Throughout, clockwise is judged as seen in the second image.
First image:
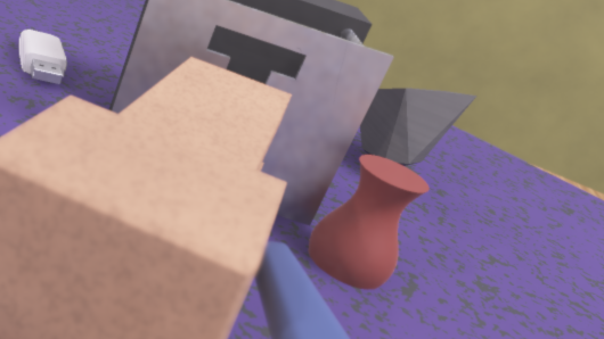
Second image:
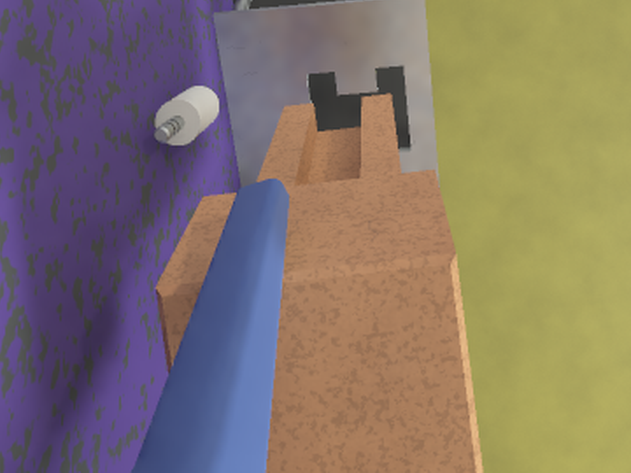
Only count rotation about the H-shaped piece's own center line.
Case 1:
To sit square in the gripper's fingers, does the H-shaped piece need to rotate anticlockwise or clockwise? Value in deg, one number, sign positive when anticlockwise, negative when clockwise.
15

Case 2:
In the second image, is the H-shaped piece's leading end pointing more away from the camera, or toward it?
Away

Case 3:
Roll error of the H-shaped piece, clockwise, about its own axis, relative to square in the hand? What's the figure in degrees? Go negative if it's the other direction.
15
